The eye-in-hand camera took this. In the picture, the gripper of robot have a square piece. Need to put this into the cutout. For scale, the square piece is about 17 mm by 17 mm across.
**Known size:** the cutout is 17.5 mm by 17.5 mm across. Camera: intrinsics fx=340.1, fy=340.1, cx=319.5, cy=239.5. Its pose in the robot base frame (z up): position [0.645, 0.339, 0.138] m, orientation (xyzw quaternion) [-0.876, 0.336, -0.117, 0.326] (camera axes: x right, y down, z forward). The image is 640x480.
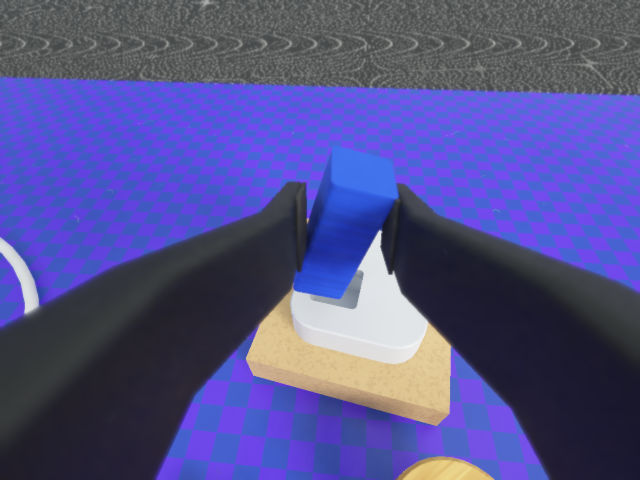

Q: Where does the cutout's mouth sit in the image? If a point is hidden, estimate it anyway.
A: [337, 284]
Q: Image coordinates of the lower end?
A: [318, 275]
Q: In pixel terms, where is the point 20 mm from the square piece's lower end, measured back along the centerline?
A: [335, 237]
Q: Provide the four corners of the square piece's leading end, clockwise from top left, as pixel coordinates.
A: [296, 251], [341, 261], [342, 300], [292, 291]
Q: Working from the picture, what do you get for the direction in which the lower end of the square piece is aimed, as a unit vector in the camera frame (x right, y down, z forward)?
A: [-0.26, 0.66, 0.71]
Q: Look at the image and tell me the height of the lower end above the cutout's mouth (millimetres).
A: 9.2
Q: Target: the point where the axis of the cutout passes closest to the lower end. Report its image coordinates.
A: [338, 270]
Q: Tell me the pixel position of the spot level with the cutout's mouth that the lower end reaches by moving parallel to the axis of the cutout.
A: [319, 289]
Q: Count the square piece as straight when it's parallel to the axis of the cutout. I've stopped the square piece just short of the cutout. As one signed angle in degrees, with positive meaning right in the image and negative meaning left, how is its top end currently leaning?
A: 16°
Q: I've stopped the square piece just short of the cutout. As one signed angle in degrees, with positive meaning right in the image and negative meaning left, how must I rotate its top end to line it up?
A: -16°
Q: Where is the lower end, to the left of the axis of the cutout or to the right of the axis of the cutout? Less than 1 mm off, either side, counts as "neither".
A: Left
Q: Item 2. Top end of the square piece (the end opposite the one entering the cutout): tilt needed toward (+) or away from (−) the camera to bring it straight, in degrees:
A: 2°
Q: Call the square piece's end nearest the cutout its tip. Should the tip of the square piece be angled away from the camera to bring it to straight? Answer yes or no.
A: yes
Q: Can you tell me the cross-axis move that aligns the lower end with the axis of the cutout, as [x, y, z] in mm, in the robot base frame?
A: [6.4, -3.1, 0.0]
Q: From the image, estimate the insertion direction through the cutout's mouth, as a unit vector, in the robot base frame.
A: [0.00, 0.00, -1.00]
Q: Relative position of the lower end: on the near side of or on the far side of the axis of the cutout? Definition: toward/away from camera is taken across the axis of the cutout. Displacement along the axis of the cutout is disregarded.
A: Near side
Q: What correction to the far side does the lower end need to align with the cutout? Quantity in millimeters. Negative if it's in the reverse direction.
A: 2.1
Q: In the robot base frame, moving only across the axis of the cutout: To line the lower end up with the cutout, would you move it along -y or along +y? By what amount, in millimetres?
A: 3.1 mm -y
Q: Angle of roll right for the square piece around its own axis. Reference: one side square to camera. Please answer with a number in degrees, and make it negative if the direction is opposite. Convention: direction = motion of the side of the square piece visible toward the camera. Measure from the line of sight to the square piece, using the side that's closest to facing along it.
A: 16
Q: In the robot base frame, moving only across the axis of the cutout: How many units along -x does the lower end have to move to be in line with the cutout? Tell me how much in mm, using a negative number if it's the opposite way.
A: -6.4
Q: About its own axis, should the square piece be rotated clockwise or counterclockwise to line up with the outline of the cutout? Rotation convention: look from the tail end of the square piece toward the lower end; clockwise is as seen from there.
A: Clockwise
